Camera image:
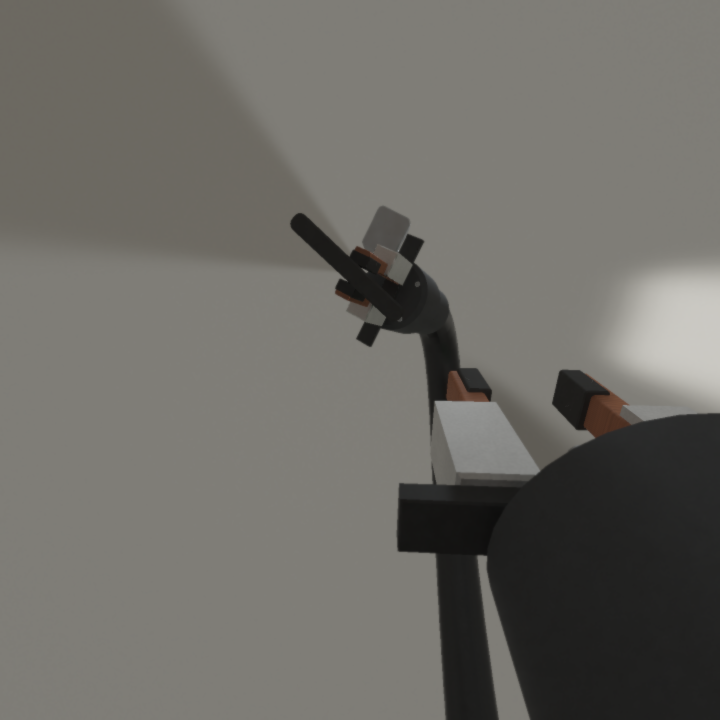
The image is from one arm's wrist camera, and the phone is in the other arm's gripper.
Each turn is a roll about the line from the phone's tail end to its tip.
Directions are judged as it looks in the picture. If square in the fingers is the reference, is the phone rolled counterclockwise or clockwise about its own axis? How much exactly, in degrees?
17 degrees clockwise

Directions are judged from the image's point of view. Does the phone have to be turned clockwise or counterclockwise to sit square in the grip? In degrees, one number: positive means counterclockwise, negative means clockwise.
17

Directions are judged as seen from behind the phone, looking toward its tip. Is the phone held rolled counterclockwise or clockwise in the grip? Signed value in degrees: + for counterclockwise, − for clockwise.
17
